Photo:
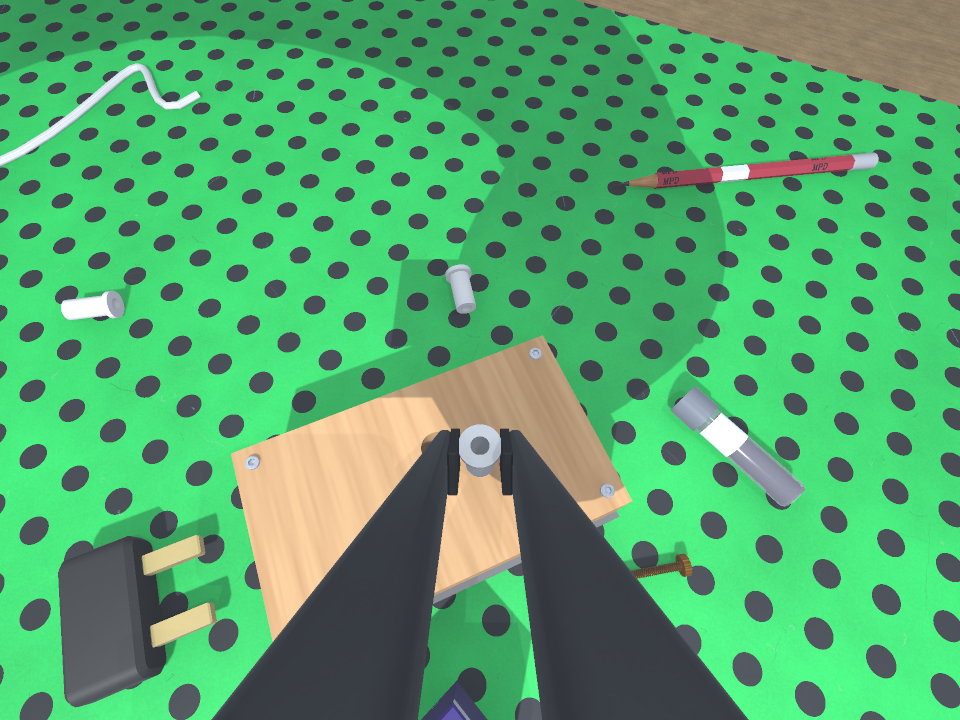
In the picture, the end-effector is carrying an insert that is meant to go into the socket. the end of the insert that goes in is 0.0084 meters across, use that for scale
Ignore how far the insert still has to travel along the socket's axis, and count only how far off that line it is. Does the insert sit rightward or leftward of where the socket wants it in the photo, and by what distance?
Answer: Rightward, 13.0 mm

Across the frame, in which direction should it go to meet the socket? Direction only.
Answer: left

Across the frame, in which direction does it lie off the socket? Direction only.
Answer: right

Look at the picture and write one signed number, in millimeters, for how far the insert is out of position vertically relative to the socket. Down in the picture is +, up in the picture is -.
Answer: +6.0 mm

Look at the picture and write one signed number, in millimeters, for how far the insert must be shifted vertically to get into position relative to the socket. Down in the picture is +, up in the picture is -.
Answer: -6.0 mm
